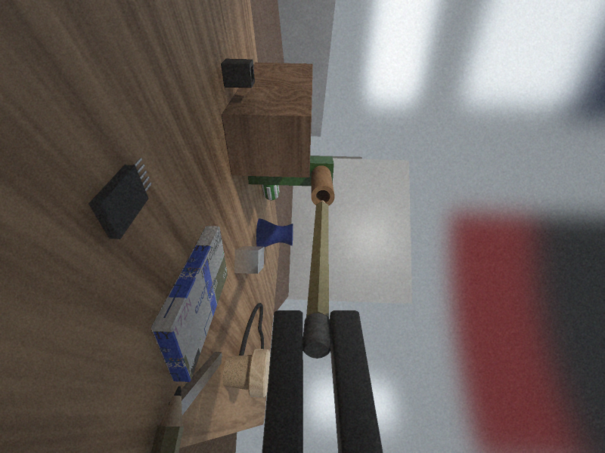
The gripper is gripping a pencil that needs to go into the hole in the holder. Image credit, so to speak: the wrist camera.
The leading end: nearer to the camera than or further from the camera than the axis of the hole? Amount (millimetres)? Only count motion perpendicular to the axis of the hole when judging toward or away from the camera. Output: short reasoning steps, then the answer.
Leading end at (322, 200), hole at (322, 196)
Gap along the axis ≈ 5.4 mm
Pushed straight in, it lands at (322, 197)
Its miss has a component of 1.1 px further from the camera
Scale that way ≈ 1.12 px/mm
Offset = 1.1 / 1.12 = 1.0 mm
Answer: Further, 1.0 mm
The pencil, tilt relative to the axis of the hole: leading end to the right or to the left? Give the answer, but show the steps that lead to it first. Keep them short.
Leading end at (322, 200)
50 mm back along its center line: (321, 229)
If it were straight, that would be at (324, 230)
The difference has a component of 3.3 px to the left
At about 1.51 px/mm, that's 3.3 / 1.51 = 2.2 mm
Its tail end leans asin(2.2 / 50) = 3° that way, so its leading end points to the right
Answer: Right
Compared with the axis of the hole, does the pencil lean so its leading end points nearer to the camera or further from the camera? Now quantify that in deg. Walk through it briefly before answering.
Leading end at (322, 200)
50 mm back along its center line: (321, 229)
If it were straight, that would be at (324, 230)
The difference has a component of 1.2 px nearer to the camera
At about 1.32 px/mm, that's 1.2 / 1.32 = 0.9 mm
Its tail end leans asin(0.9 / 50) = 1° that way, so its leading end points further from the camera
Answer: Further, 1°
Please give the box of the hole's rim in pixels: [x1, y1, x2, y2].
[315, 190, 330, 203]
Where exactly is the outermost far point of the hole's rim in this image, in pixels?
(323, 203)
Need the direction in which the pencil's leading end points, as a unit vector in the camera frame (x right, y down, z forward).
[0.07, -0.46, 0.89]
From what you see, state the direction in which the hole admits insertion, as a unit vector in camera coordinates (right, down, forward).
[0.03, -0.47, 0.88]
